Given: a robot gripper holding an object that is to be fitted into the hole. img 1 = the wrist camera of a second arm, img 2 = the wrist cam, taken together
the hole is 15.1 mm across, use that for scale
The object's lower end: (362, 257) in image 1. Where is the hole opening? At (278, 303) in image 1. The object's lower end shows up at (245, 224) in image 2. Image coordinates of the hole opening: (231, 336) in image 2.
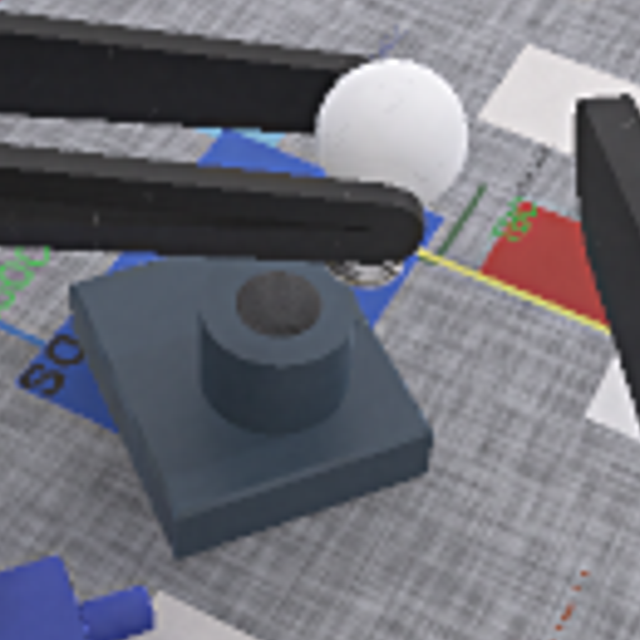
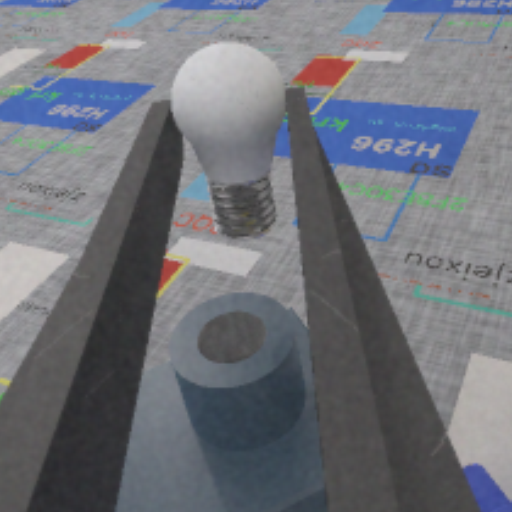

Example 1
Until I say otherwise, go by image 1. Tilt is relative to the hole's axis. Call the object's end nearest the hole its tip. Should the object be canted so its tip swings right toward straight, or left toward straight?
Right
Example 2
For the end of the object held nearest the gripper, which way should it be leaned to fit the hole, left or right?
left
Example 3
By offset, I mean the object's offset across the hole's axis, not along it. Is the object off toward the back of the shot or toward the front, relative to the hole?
Toward the front
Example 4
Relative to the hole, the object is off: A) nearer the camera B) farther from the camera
A
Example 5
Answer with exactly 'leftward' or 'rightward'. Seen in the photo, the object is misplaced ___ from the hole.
rightward
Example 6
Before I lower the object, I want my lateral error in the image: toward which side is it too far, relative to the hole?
The right.
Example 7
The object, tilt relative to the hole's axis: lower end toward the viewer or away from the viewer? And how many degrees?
Away, 3°
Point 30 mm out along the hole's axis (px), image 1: (287, 181)
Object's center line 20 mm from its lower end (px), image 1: (382, 175)
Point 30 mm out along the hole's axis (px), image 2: (204, 224)
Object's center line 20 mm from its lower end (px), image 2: (234, 140)
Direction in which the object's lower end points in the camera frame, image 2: [0.10, 0.89, 0.45]
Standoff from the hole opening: 19 mm
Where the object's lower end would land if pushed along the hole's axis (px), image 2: (259, 292)
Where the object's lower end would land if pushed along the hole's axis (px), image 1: (353, 333)
